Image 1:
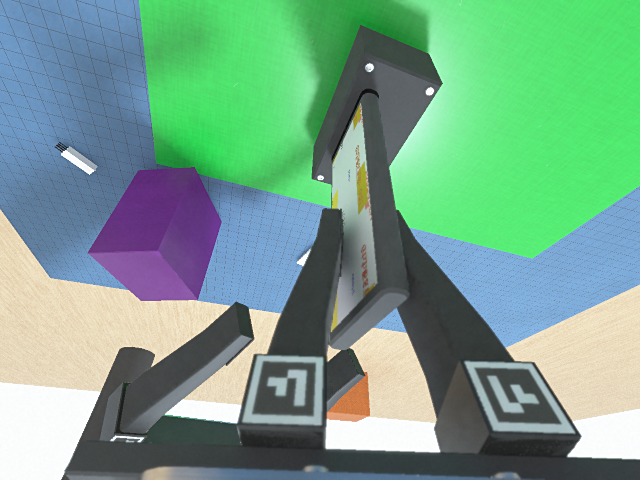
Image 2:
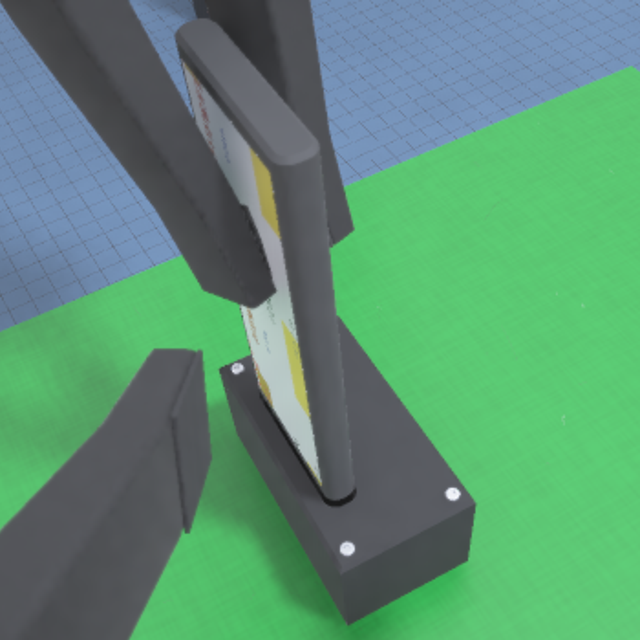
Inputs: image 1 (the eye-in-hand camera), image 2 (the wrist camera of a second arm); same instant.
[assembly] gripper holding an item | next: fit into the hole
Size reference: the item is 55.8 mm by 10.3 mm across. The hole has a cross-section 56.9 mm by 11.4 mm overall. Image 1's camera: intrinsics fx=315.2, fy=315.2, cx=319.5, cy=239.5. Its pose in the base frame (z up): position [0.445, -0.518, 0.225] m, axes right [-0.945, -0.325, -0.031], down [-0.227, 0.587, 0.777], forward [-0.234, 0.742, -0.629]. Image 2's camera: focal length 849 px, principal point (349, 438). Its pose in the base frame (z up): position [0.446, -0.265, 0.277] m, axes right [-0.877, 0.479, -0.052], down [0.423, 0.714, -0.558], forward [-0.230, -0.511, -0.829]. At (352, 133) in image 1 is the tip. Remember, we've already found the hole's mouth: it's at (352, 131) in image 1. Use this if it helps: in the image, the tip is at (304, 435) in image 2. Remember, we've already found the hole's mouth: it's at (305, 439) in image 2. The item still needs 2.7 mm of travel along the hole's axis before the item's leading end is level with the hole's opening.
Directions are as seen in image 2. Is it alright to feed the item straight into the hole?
Yes. It's lined up and straight, so slide it straight in.

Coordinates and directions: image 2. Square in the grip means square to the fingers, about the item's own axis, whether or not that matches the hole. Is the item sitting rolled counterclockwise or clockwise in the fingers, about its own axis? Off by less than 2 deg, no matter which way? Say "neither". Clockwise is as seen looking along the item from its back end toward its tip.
clockwise
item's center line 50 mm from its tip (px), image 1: (355, 186)
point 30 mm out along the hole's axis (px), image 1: (354, 160)
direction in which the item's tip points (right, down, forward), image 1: [0.04, -0.78, 0.63]
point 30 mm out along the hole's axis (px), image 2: (296, 384)
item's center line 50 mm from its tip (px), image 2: (286, 336)
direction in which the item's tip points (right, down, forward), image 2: [0.06, 0.56, 0.83]
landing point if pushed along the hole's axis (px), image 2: (305, 440)
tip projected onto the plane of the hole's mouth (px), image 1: (352, 131)
